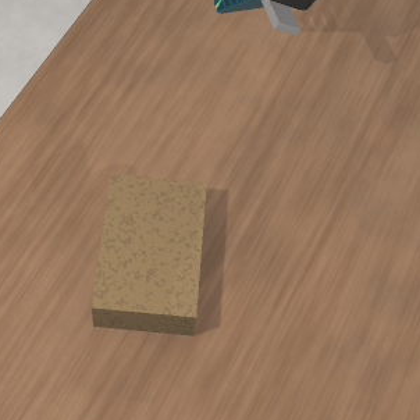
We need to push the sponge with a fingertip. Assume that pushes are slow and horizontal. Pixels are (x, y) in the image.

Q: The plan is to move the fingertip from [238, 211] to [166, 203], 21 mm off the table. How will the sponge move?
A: It slides, and turns counterclockwise by about 20° (seen from above).
